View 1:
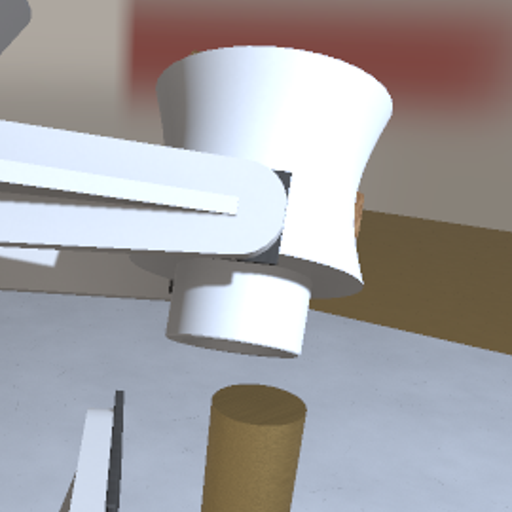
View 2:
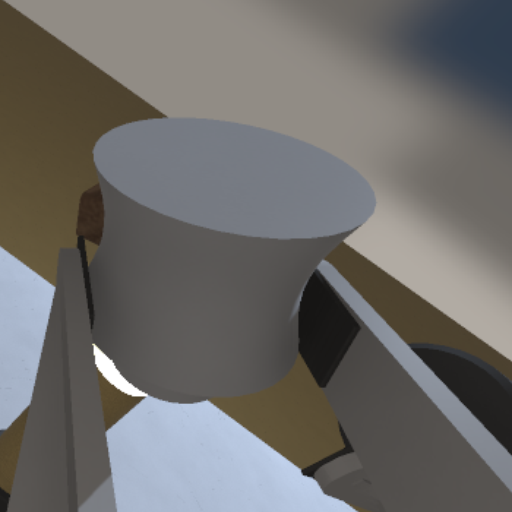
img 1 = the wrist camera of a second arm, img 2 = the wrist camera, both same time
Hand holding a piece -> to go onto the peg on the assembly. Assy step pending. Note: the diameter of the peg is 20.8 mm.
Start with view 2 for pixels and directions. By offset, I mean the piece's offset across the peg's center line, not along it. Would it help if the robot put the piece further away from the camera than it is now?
Yes
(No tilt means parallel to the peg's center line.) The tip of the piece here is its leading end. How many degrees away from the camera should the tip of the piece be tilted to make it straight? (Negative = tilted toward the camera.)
-17°
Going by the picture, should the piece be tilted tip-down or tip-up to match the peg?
tip-up
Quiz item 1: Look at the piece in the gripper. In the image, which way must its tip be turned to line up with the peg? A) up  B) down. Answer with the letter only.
A
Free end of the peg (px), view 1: (258,403)
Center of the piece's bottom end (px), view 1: (231,347)
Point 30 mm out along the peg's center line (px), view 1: (276,270)
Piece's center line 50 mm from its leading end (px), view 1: (269,110)
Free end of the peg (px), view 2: (123,361)
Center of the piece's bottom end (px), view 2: (167,356)
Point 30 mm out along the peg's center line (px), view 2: (198,288)
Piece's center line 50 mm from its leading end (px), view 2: (223,169)
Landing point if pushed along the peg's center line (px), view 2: (134,386)
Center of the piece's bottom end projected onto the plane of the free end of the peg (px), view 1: (225,404)
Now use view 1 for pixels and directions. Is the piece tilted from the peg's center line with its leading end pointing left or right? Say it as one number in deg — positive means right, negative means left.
-2
